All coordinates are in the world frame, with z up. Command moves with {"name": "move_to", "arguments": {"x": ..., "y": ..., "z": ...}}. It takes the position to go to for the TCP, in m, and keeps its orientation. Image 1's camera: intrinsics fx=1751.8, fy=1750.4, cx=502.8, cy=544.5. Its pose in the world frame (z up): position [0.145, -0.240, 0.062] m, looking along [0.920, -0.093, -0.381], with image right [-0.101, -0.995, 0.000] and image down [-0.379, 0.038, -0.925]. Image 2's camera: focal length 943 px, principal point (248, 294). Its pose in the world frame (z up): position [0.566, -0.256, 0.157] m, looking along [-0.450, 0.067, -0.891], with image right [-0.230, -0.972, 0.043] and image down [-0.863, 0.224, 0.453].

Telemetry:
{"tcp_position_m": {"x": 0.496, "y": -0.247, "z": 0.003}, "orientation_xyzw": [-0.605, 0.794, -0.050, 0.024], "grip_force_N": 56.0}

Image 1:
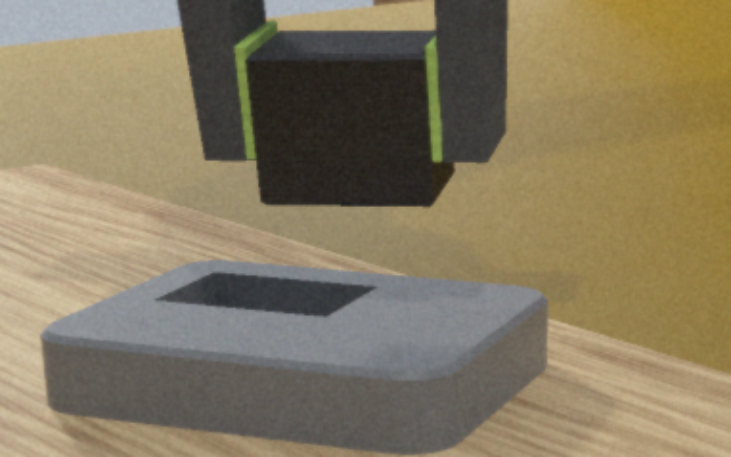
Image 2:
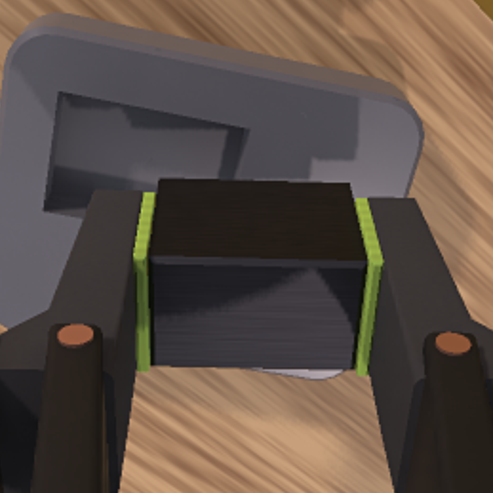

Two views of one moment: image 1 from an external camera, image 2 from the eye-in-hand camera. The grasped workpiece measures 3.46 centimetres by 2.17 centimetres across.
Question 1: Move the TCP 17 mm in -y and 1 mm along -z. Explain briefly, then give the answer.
Now at {"x": 0.496, "y": -0.247, "z": 0.003}
Move by {"x": 0.000, "y": -0.017, "z": -0.001}
x: 0.496 + 0.000 = 0.496
y: -0.247 - 0.017 = -0.264
z: 0.003 - 0.001 = 0.002
Answer: {"name": "move_to", "arguments": {"x": 0.496, "y": -0.264, "z": 0.002}}
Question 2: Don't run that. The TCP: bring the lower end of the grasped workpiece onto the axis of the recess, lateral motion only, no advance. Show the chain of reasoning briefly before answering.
Now at {"x": 0.496, "y": -0.247, "z": 0.003}
Move by {"x": 0.009, "y": 0.020, "z": 0.000}
x: 0.496 + 0.009 = 0.505
y: -0.247 + 0.020 = -0.227
z: 0.003 + 0.000 = 0.003
Answer: {"name": "move_to", "arguments": {"x": 0.505, "y": -0.227, "z": 0.003}}
